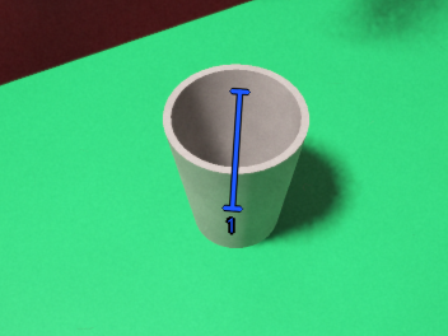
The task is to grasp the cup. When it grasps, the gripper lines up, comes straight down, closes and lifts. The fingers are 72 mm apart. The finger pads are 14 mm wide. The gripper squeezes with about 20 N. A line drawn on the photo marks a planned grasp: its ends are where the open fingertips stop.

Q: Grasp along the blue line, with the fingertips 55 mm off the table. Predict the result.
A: It's held firmly, and lifts cleanly.
